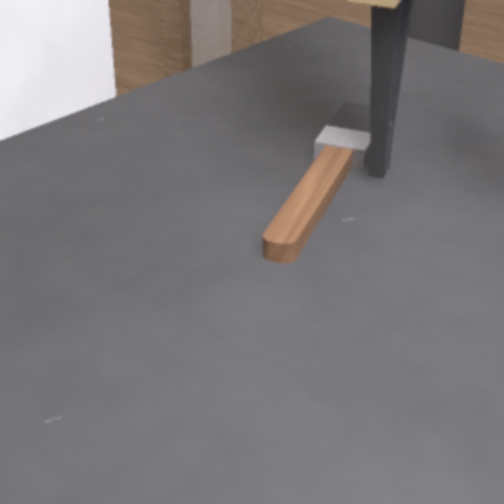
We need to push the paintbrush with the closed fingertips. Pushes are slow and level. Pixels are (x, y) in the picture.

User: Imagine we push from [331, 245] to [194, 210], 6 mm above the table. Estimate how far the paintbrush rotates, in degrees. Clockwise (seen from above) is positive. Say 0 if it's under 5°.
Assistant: 31
